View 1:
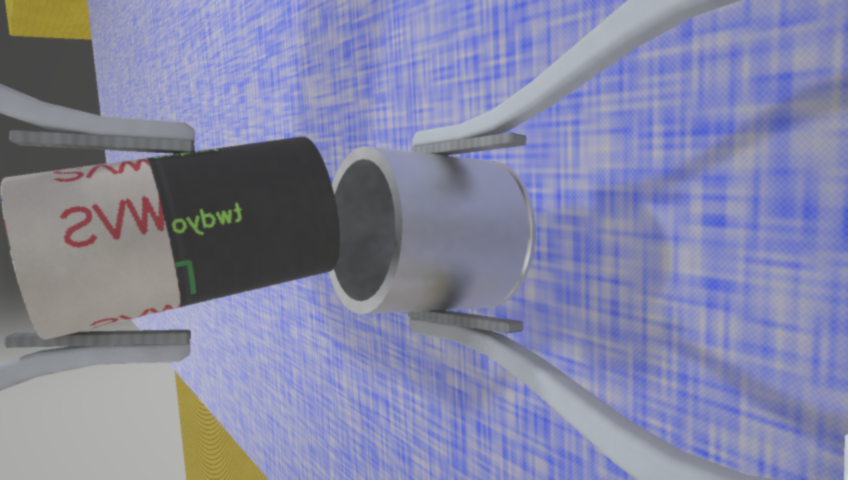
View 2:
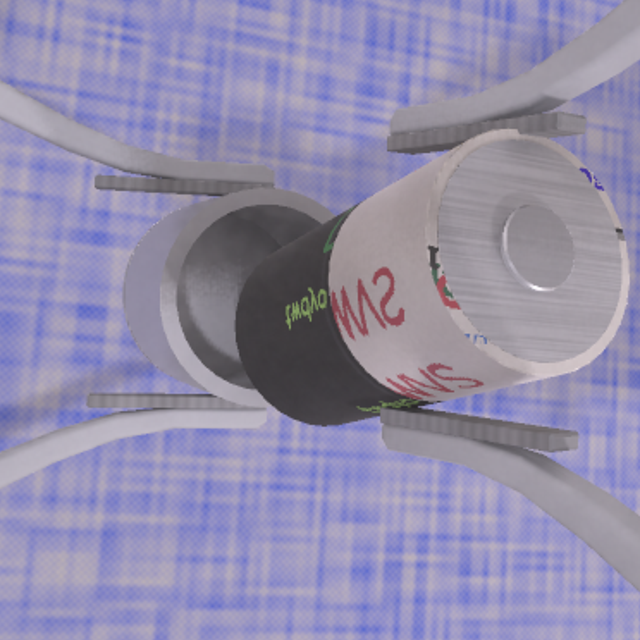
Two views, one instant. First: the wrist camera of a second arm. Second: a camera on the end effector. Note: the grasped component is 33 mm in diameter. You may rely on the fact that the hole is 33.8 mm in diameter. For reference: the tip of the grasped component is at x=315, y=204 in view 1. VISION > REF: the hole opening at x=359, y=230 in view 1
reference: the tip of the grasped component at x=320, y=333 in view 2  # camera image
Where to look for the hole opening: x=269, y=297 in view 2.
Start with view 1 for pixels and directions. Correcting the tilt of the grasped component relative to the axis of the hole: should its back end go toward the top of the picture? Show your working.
Tip at x=315, y=204
50 mm back along its center line: x=85, y=248
If it were straight, that would be at x=80, y=191
The difference has a component of 56.9 px toward the bottom of the picture
At about 4.94 px/mm, that's 56.9 / 4.94 = 11.5 mm
Its back end leans asin(11.5 / 50) = 13° that way, so its tip points toward the top of the picture
=> yes
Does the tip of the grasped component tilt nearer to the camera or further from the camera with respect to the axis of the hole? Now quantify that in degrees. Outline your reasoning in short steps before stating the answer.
If it were straight, the grasped component would be seen about 67° from end-on
It's seen about 74° from end-on
Its back end leans 74 - 67 = 7° further from the camera, so its tip points nearer to the camera
=> 7 degrees nearer
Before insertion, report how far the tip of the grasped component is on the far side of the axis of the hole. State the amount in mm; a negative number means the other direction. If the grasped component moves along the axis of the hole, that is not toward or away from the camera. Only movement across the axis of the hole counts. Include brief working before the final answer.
View 1: tip at x=315, y=204, hole at x=359, y=230
View 2: tip at x=320, y=333, hole at x=269, y=297
Let g be the gap along the axis, d the offset away from view 1's camera, and s the offset downward in view 1
s ≈ -5.6 mm
In view 1 it looks 10.6 mm out along the axis: 0.89 g + 0.46 d + 0.01 s = 10.6
In view 2 it looks 9.5 mm out along the axis: 0.29 g + 0.96 d + 0.01 s = 9.5
Solving: g = 8.1 mm, d = 7.5 mm
=> 7.5
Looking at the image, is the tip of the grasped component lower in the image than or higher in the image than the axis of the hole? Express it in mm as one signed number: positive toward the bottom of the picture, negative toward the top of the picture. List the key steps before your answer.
Tip at x=315, y=204, hole at x=359, y=230
Gap along the axis ≈ 8.1 mm
Pushed straight in, it lands at x=346, y=206
Its miss has a component of 23.2 px toward the top of the picture
Scale that way ≈ 4.12 px/mm
Offset = 23.2 / 4.12 = 5.6 mm
=> -5.6
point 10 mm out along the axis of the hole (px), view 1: x=320, y=228
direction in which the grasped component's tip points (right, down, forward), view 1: [0.88, -0.20, 0.42]
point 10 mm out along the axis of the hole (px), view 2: x=286, y=298
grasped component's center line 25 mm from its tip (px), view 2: x=392, y=304
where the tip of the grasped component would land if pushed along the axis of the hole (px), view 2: x=305, y=330
